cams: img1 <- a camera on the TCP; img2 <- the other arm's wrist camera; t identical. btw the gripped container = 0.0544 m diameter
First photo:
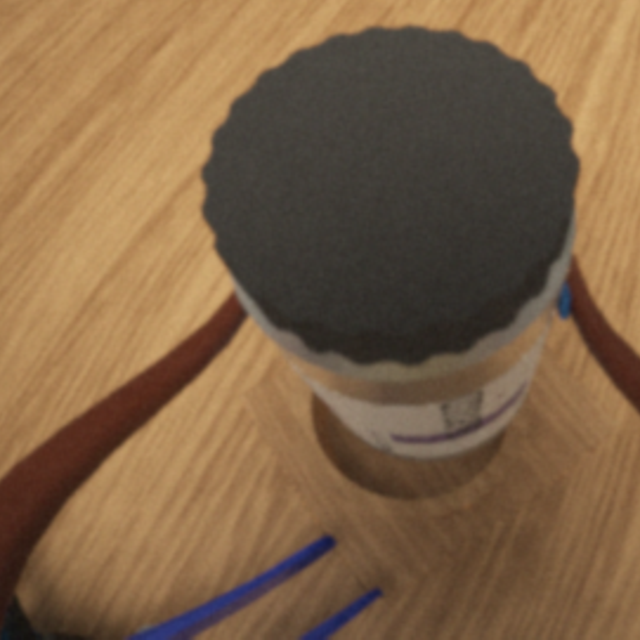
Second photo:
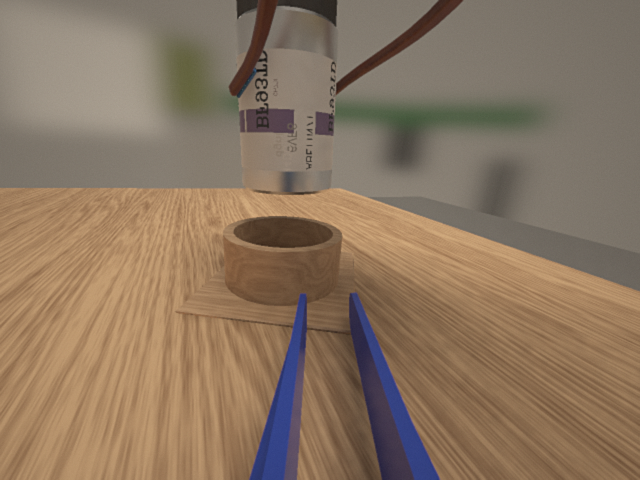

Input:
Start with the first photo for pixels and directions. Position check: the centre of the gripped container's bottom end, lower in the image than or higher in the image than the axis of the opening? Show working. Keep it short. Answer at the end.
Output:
Leading end at [428, 366], opening at [409, 404]
Gap along the axis ≈ 25.5 mm
Pushed straight in, it lands at [431, 387]
Its miss has a component of 16.5 px up in the image
Scale that way ≈ 3.04 px/mm
Offset = 16.5 / 3.04 = 5.4 mm
Answer: higher
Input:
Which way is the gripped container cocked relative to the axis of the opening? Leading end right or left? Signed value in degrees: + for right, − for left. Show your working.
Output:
Leading end at [428, 366]
50 mm back along its center line: [413, 294]
If it were straight, that would be at [419, 299]
The difference has a component of 6.4 px left
At about 5.1 px/mm, that's 6.4 / 5.1 = 1.3 mm
Its rear end leans asin(1.3 / 50) = 1° that way, so its leading end points right
Answer: +1
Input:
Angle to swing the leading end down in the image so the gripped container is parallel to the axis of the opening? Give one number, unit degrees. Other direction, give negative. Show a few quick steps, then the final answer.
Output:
Leading end at [428, 366]
50 mm back along its center line: [413, 294]
If it were straight, that would be at [419, 299]
The difference has a component of 4.8 px up in the image
At about 4.62 px/mm, that's 4.8 / 4.62 = 1.0 mm
Its rear end leans asin(1.0 / 50) = 1° that way, so its leading end points down in the image
Answer: -1
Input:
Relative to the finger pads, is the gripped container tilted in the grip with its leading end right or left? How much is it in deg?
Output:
2 degrees right
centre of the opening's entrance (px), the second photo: [284, 230]
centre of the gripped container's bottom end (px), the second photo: [287, 187]
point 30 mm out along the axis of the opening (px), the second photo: [285, 182]
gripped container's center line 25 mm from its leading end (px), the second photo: [287, 146]
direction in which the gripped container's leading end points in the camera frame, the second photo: [-0.03, 0.95, 0.31]
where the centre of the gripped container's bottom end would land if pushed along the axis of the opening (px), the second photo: [286, 226]
